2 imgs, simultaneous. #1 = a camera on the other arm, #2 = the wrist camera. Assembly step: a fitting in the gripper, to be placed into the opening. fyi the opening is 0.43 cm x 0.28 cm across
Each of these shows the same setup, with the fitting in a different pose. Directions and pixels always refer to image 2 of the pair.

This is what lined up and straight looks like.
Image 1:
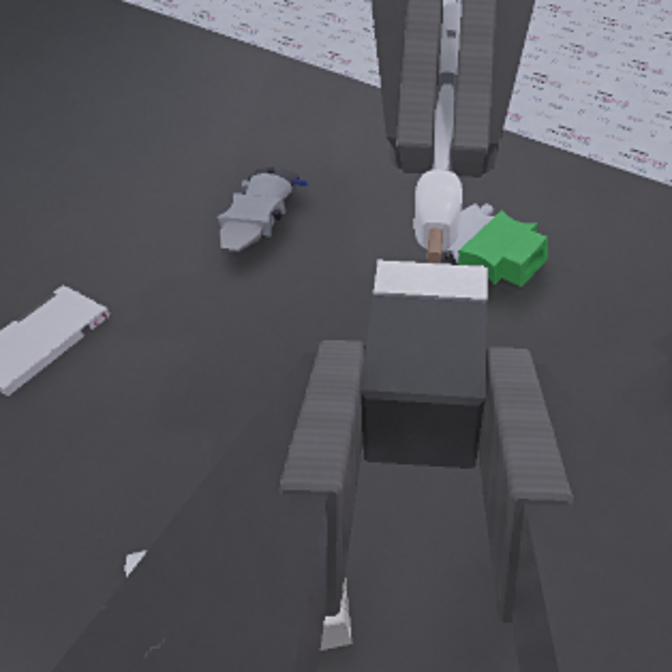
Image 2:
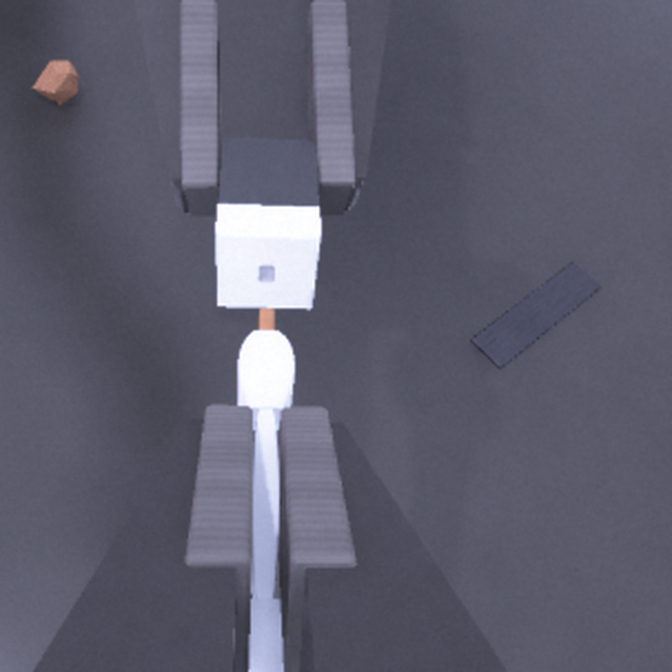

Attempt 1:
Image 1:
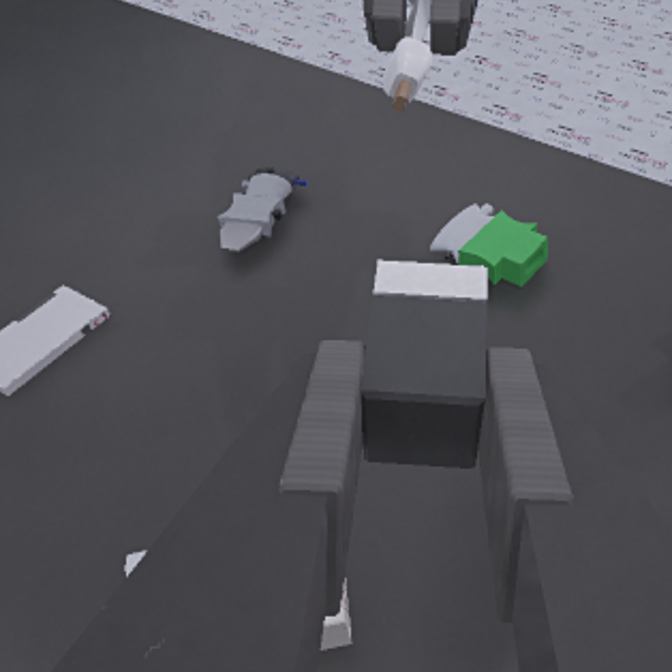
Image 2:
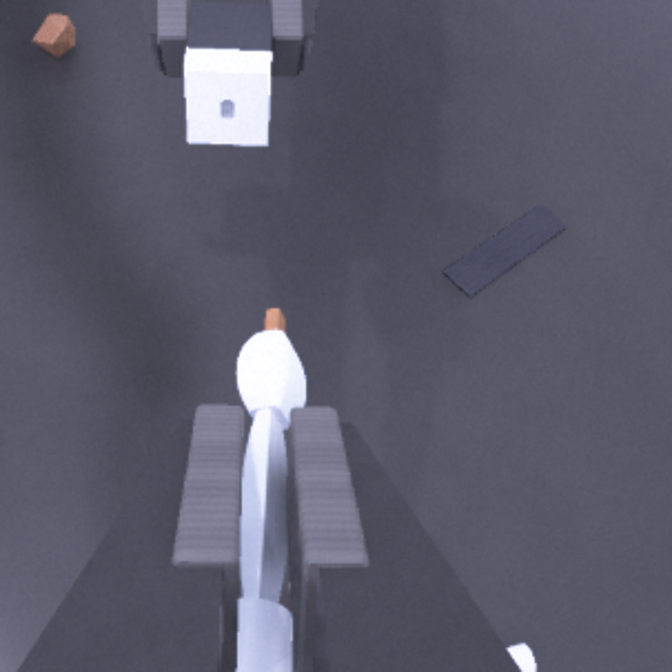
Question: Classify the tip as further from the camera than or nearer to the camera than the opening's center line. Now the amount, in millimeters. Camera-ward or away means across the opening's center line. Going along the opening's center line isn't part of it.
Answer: 0 mm
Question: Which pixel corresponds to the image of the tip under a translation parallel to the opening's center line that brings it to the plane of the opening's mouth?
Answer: (275, 112)
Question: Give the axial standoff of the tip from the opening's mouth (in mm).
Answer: 51 mm
